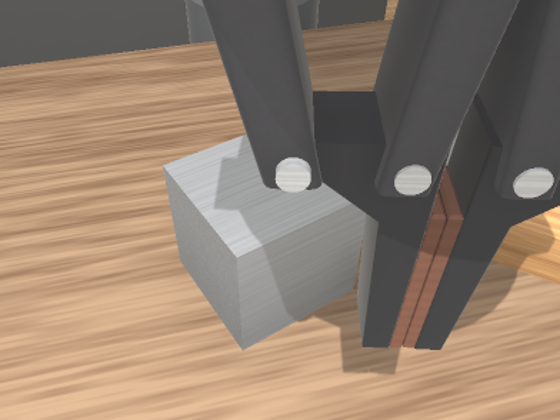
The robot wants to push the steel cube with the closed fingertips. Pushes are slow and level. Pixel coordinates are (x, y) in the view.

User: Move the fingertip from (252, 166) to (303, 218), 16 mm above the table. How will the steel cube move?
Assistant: It slides, and turns clockwise by about 35° (seen from above).
